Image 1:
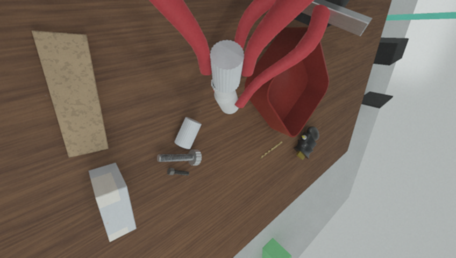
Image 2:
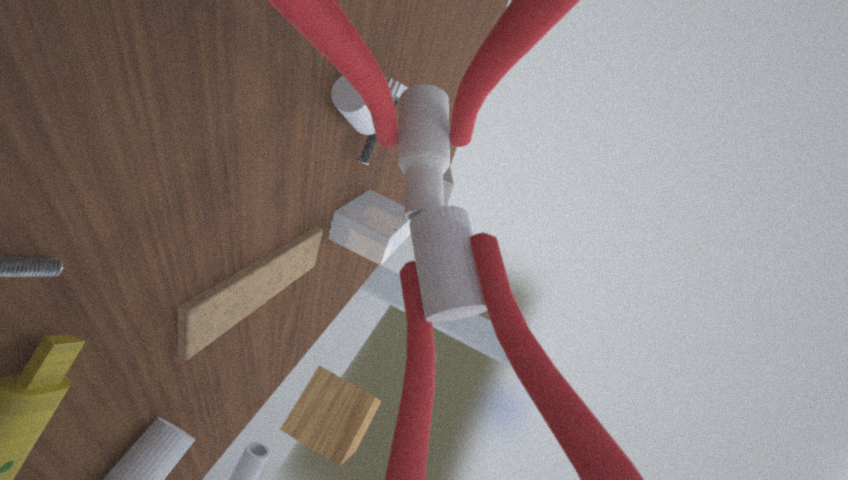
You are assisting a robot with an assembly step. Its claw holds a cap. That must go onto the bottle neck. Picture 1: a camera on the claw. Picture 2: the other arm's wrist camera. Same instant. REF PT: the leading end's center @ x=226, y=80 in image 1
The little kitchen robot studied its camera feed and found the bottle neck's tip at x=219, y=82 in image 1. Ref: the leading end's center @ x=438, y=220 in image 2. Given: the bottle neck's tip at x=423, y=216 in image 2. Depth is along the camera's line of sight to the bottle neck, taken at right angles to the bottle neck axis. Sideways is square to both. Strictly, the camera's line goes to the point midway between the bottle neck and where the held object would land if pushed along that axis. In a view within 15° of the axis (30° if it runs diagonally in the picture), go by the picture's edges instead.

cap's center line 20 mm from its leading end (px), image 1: x=226, y=64
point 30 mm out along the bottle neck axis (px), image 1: x=208, y=56
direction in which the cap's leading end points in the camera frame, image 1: [-0.02, 0.24, 0.97]
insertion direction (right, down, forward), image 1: [0.18, 0.25, 0.95]
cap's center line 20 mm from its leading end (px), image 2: x=451, y=280
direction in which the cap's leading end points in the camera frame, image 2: [-0.17, -0.91, 0.38]
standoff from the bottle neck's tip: 2.0 mm
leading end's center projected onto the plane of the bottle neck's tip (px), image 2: x=438, y=214
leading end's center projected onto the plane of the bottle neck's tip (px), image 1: x=226, y=82
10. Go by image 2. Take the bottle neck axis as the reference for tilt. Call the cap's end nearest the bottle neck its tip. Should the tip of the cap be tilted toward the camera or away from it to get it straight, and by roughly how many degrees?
Toward the camera, 6°
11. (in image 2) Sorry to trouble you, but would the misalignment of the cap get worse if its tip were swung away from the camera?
Yes
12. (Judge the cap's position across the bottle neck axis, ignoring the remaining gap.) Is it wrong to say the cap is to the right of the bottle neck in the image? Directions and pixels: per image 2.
No
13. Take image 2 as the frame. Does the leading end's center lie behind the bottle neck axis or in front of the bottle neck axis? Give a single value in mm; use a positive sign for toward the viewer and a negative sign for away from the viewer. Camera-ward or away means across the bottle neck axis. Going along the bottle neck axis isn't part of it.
+2.6
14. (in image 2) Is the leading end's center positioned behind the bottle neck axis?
no
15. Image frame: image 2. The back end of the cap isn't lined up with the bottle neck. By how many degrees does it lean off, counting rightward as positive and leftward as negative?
+10°
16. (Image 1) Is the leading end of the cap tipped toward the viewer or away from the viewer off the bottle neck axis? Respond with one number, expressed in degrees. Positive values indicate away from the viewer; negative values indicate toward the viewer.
+5
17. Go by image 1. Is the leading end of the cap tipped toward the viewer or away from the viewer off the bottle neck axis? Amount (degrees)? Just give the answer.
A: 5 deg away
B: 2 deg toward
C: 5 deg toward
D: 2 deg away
A
